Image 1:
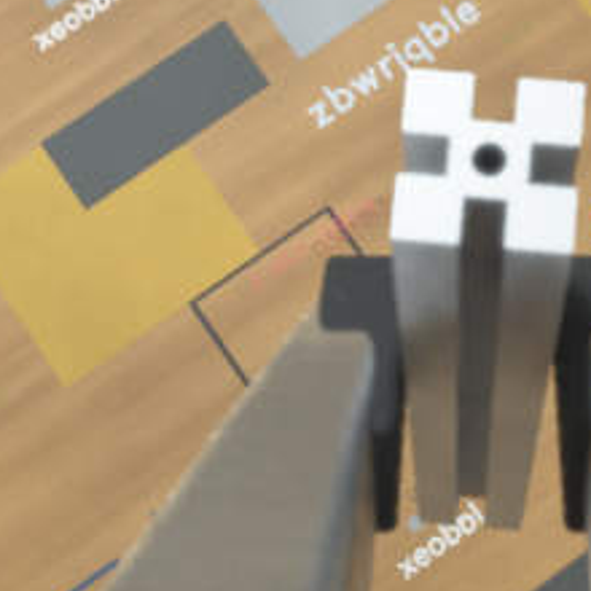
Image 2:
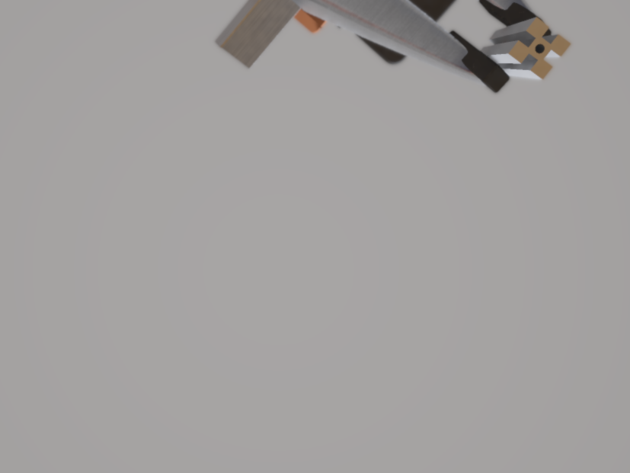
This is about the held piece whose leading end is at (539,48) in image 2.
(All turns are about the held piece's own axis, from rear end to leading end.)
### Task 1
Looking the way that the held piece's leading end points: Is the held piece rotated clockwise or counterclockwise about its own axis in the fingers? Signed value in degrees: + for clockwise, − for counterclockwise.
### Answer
4.9
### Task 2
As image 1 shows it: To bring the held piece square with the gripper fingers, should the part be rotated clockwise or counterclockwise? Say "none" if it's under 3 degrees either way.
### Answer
Counterclockwise
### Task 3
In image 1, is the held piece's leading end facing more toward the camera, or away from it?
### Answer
Away
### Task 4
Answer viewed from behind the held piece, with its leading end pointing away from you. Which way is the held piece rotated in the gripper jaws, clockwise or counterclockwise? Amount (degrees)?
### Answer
4.9 degrees clockwise
